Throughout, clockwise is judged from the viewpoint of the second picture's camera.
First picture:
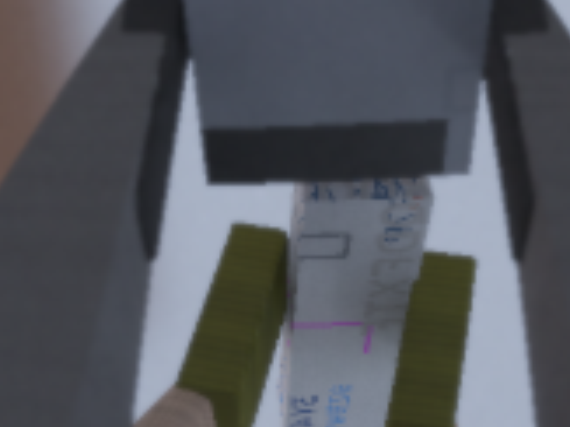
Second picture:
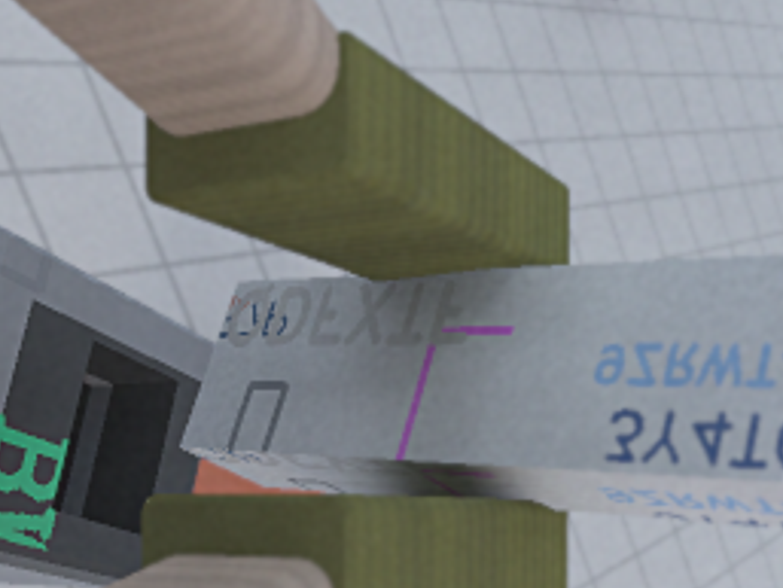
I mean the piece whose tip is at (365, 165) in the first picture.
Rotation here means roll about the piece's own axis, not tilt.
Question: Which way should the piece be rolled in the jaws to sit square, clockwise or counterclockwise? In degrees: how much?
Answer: Counterclockwise, 18.6°
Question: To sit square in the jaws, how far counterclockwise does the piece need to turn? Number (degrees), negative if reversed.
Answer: 18.6
